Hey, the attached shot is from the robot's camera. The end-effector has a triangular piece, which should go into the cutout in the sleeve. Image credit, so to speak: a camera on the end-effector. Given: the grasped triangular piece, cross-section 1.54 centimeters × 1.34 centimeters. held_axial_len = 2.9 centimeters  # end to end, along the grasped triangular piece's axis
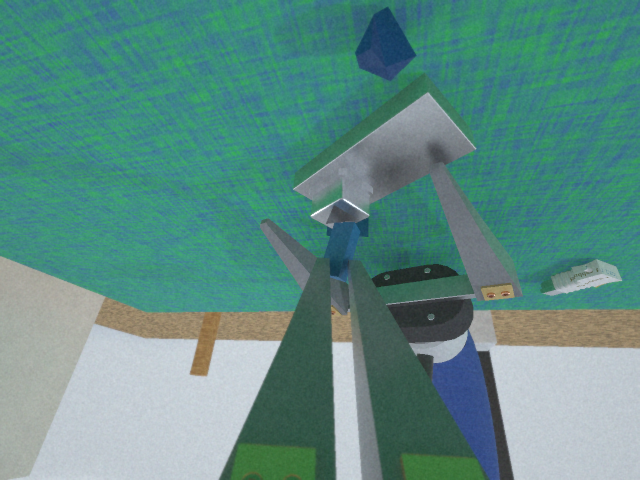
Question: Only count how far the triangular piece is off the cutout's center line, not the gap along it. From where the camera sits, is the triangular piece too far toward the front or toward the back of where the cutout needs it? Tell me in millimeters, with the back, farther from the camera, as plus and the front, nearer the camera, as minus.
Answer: +3.4 mm
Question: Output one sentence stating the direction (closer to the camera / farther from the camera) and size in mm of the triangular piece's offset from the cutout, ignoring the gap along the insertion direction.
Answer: The triangular piece is 3.4 mm farther from the camera.
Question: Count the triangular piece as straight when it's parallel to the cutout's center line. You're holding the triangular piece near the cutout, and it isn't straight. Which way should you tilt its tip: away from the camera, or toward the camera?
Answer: away
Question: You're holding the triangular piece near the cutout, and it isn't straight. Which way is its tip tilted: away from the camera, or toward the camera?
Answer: toward
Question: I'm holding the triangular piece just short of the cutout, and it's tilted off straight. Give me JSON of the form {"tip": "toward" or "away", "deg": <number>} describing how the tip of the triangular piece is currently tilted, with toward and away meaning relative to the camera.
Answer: {"tip": "toward", "deg": 16}
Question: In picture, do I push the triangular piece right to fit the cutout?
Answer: No
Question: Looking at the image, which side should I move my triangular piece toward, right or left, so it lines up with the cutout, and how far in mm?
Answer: Left, 5.5 mm
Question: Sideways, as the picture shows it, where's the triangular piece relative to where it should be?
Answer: Too far right
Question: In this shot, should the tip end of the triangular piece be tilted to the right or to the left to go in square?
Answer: It should be tilted to the left.
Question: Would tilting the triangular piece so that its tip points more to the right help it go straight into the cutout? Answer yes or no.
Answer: no
